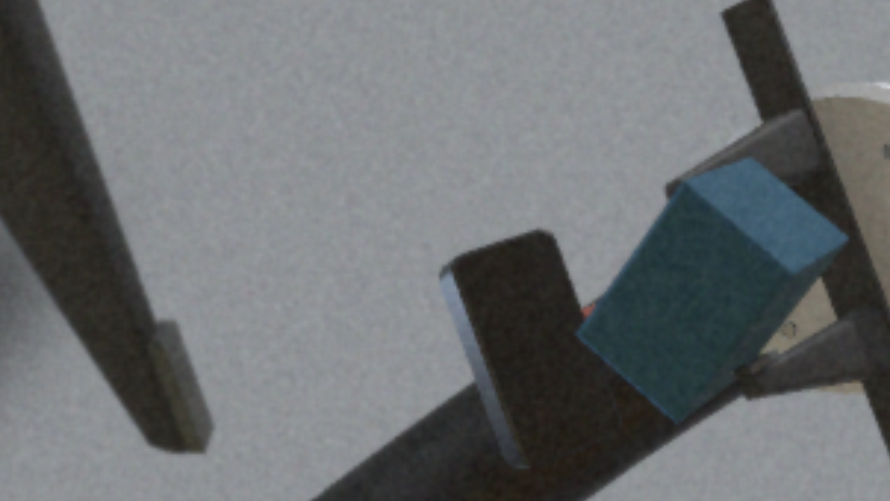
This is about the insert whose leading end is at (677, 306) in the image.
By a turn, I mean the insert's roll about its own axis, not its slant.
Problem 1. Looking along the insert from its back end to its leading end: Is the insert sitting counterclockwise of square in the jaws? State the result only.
no

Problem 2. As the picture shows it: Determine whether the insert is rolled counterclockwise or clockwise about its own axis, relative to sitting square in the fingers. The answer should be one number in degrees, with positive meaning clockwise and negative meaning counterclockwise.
-29

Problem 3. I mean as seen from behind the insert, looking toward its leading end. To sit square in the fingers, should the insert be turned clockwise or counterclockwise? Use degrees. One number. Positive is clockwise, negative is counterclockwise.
-29

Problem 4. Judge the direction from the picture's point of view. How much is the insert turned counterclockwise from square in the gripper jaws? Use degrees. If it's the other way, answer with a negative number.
29
